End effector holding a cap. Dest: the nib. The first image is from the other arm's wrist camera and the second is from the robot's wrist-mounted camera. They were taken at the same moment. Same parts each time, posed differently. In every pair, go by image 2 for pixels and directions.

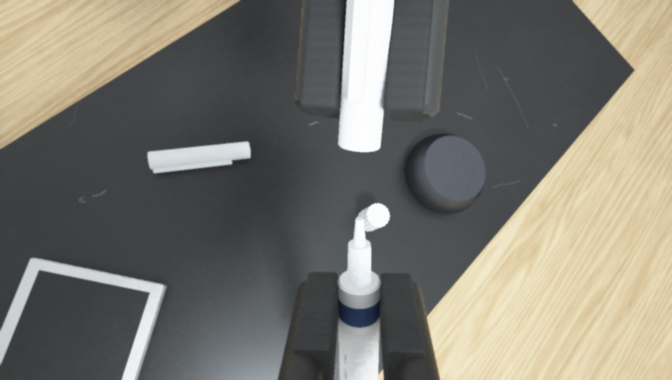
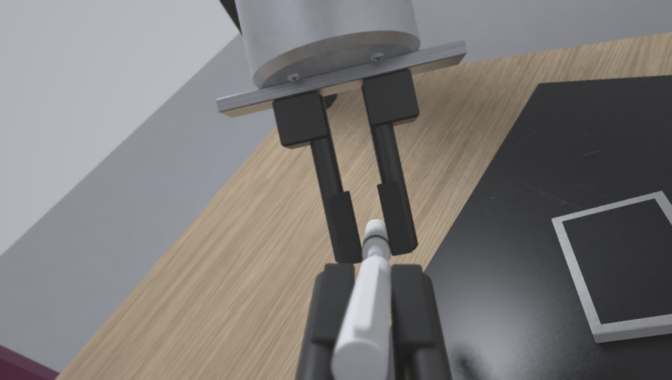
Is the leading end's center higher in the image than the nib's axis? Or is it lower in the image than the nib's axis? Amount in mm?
Higher, 1.5 mm
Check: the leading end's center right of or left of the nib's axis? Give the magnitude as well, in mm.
Left, 0.1 mm
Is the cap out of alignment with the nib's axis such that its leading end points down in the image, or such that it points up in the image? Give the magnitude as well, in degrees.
Up, 5.0°
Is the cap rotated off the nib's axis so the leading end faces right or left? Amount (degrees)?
Right, 3.0°
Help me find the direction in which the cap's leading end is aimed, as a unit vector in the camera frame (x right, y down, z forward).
[0.14, -0.11, 0.98]

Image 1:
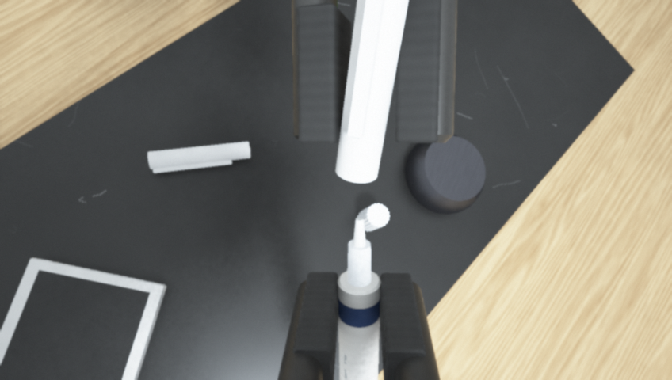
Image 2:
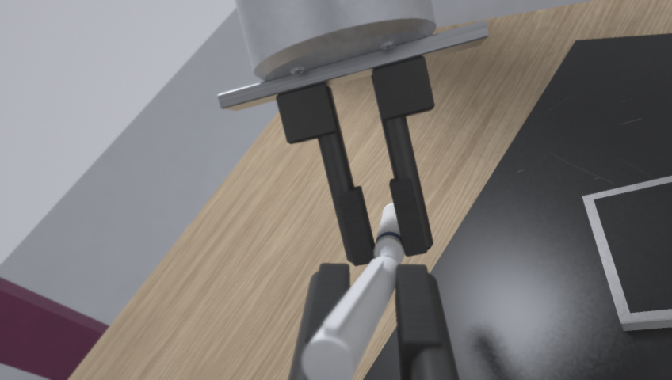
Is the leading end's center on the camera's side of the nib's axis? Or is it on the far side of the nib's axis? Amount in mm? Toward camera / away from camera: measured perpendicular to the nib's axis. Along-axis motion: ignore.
Camera's side, 4.4 mm
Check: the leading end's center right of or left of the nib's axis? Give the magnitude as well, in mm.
Left, 0.6 mm
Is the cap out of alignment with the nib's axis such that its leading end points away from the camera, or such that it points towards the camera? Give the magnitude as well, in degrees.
Away, 0.2°
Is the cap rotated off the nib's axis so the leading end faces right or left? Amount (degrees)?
Right, 8.3°
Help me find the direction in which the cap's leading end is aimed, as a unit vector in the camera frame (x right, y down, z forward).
[0.29, -0.12, 0.95]
